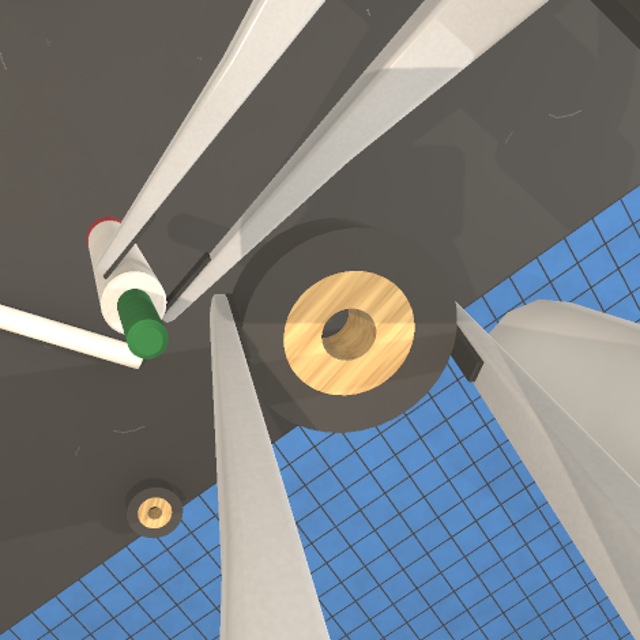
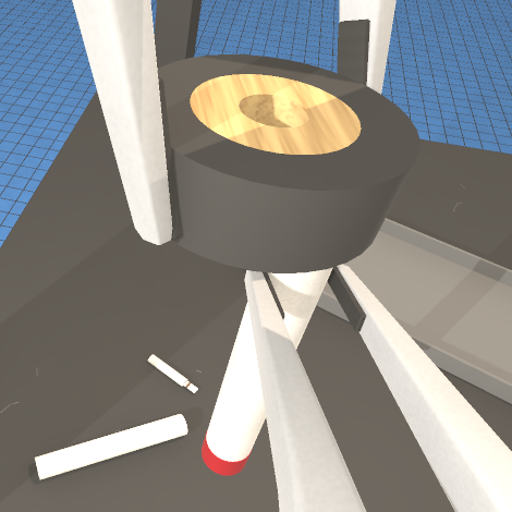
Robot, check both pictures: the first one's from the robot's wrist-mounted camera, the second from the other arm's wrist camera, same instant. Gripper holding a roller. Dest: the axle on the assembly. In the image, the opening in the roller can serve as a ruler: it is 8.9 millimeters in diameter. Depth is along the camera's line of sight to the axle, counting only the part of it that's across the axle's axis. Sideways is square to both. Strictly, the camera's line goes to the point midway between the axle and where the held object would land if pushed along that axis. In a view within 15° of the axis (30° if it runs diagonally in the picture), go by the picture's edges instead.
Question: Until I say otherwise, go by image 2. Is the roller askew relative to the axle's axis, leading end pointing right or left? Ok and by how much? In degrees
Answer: Left, 1°
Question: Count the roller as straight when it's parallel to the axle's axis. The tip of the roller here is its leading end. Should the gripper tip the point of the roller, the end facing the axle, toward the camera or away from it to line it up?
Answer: Away from it
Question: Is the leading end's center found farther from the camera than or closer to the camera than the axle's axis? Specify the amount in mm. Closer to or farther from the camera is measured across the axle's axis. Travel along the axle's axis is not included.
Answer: Closer, 30.2 mm
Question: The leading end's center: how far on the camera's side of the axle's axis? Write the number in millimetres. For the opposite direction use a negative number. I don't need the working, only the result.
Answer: 30.2
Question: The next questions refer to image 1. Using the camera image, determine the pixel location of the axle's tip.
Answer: [148, 341]
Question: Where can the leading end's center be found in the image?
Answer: [324, 314]
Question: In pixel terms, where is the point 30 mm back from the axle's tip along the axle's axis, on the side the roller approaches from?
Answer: [173, 404]
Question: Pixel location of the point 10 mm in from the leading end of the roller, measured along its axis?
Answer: [343, 330]
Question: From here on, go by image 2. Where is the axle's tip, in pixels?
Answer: [346, 127]
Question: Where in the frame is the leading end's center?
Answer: [249, 192]
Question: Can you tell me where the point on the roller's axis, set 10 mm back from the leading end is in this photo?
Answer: [268, 128]
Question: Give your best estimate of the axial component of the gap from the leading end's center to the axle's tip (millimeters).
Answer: 2.5 mm
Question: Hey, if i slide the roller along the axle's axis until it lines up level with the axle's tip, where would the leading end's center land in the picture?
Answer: [246, 206]
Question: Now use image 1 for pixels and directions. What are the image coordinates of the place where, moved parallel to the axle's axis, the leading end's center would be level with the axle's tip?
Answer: [319, 310]
